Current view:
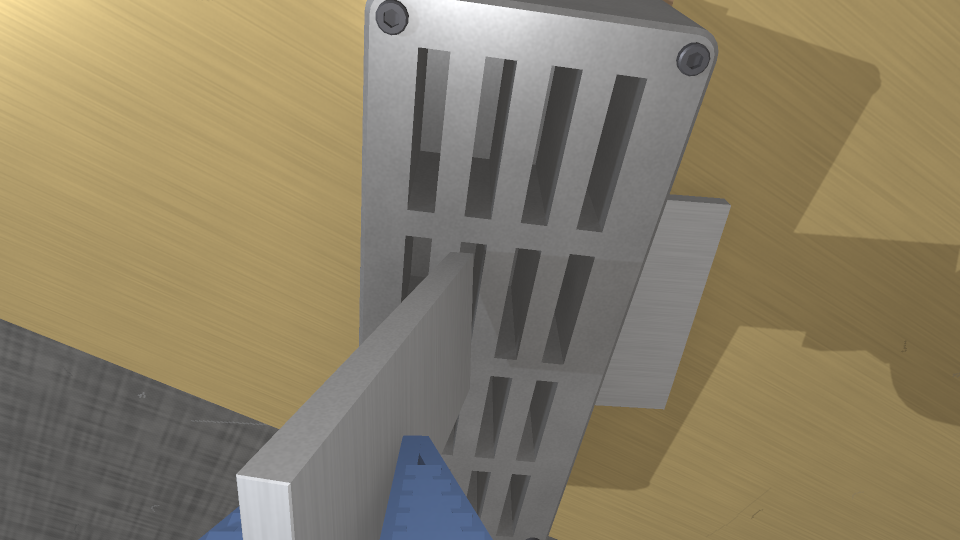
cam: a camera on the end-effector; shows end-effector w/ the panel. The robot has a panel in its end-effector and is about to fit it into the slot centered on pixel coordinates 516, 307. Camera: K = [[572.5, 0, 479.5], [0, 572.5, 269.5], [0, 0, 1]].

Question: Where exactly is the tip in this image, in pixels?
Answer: (460, 322)

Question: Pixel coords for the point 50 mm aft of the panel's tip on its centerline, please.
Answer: (393, 432)

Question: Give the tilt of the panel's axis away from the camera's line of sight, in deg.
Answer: 25°

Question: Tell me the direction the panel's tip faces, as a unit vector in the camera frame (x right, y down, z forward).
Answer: [0.19, -0.28, 0.94]

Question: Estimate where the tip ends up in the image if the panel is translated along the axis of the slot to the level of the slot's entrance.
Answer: (461, 303)

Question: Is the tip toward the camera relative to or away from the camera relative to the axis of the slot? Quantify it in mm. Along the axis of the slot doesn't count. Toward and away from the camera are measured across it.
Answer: toward, 2.0 mm

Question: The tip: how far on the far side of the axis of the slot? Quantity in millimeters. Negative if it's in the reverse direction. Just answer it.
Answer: -2.0

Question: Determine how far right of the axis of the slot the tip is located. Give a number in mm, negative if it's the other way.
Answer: -14.1

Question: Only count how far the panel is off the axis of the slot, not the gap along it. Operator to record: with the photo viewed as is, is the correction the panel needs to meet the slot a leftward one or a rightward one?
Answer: Rightward

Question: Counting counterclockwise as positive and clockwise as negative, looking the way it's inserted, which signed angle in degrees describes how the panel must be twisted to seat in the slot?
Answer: -8°

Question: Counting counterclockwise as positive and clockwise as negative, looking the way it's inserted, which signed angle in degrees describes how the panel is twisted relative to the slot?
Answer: 8°

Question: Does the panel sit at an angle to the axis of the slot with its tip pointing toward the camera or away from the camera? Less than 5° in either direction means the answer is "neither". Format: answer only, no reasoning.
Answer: away

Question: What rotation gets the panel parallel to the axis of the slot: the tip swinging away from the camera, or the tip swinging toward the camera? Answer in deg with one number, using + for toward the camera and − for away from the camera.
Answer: 18

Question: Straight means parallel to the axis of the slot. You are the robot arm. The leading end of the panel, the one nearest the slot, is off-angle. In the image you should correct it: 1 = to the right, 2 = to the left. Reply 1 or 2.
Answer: 2

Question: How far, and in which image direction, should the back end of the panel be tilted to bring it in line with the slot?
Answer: 10° to the right

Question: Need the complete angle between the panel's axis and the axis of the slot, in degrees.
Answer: 21°
